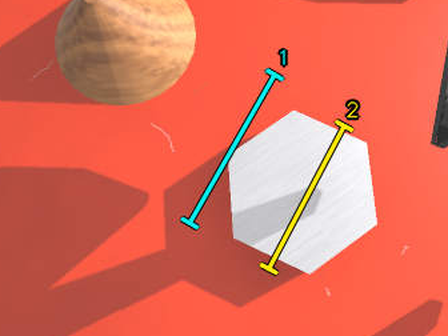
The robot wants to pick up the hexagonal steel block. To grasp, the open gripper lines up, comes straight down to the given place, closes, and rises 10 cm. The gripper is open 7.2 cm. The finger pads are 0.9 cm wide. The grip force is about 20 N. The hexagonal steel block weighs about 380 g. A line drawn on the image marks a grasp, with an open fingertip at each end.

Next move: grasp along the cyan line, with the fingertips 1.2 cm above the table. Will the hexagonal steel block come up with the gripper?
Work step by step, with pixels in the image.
Open fingertips: (189, 223) and (274, 74)
Way in: clear.
The fingers overlap it by 0.5 cm from their tips.
They only catch its edge, so the first finger pushes it aside.
Answer: No.
